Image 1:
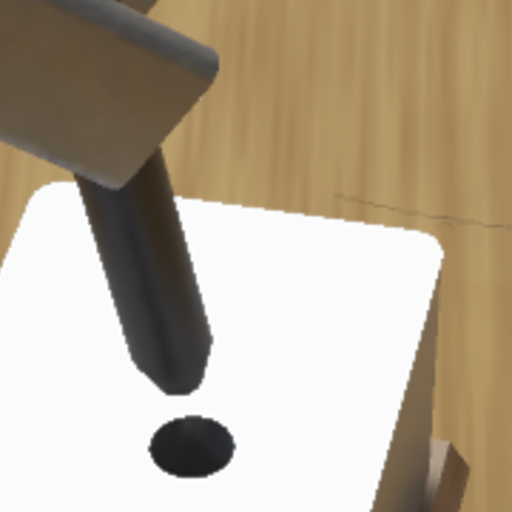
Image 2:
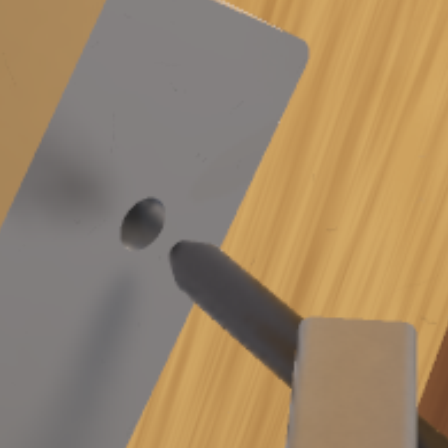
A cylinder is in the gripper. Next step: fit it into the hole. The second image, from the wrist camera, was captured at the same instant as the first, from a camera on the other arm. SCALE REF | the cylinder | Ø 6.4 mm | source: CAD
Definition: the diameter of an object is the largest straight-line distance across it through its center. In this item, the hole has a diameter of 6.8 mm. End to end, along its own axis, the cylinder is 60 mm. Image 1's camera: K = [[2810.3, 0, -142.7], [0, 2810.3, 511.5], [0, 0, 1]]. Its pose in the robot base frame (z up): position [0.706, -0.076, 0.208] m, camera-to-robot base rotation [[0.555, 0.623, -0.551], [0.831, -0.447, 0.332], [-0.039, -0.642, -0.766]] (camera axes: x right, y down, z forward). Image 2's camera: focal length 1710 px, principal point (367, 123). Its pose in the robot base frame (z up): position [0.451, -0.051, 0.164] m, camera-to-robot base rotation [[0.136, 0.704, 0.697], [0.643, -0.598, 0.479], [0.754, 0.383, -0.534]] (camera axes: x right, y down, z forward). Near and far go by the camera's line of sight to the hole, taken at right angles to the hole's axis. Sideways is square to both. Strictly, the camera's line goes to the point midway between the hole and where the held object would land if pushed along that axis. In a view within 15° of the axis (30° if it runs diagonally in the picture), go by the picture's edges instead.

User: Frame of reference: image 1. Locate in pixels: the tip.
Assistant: (180, 379)

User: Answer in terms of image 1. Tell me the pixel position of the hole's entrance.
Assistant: (191, 447)

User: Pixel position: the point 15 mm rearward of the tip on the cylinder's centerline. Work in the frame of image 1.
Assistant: (141, 243)

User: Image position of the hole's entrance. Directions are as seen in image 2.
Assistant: (143, 224)

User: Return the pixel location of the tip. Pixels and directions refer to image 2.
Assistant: (182, 254)

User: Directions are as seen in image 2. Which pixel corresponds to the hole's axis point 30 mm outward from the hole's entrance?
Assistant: (320, 336)

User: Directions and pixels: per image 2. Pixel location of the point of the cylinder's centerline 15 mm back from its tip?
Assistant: (252, 314)

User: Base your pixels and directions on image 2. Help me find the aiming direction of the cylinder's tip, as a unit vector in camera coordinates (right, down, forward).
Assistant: [-0.59, -0.39, 0.71]

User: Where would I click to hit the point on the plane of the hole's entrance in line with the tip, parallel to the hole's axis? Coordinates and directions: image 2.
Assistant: (138, 226)

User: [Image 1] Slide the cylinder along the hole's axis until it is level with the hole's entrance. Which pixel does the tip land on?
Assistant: (183, 449)

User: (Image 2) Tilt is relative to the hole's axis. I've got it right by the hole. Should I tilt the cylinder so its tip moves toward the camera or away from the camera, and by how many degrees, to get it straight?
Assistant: Tip toward the camera, 8°

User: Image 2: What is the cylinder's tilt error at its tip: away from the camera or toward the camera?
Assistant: The tip is off by 8° away from the camera.

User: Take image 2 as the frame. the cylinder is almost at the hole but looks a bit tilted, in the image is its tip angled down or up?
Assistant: its tip is angled up.

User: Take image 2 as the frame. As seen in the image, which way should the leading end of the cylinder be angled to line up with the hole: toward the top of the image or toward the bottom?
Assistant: bottom

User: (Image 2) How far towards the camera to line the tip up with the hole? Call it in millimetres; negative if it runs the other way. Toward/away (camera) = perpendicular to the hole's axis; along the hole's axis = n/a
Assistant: -0.5
